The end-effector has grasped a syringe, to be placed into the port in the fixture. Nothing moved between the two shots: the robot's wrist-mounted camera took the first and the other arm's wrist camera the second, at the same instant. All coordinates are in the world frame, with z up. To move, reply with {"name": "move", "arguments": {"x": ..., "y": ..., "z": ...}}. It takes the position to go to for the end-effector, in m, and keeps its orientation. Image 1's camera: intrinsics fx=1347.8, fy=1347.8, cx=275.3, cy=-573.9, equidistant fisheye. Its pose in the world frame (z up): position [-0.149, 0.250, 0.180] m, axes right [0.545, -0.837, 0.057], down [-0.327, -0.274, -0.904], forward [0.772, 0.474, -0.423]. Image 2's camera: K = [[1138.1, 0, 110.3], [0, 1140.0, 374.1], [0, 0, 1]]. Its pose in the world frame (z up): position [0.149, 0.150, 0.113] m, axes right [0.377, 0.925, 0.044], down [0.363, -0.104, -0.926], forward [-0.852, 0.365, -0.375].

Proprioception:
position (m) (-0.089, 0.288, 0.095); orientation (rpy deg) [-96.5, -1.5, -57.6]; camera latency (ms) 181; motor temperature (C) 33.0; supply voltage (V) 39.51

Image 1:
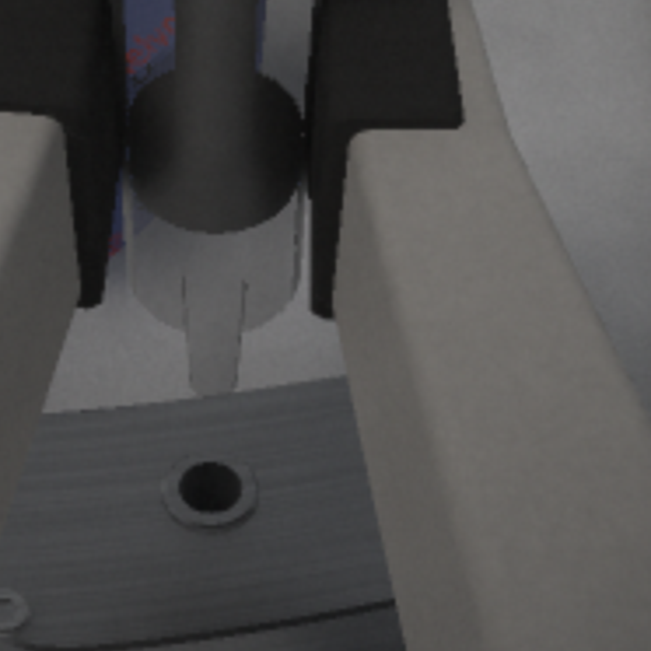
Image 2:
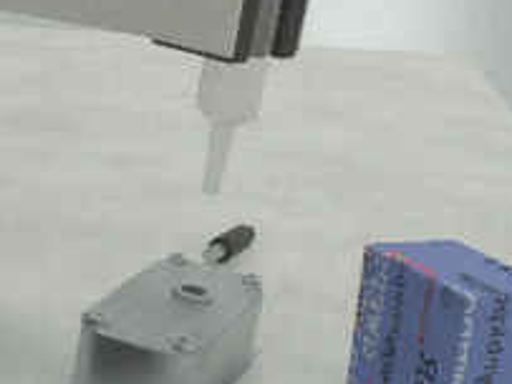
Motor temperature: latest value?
33.0 C
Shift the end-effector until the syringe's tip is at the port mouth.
{"name": "move", "arguments": {"x": -0.091, "y": 0.286, "z": 0.069}}
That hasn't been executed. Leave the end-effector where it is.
{"name": "move", "arguments": {"x": -0.089, "y": 0.288, "z": 0.095}}
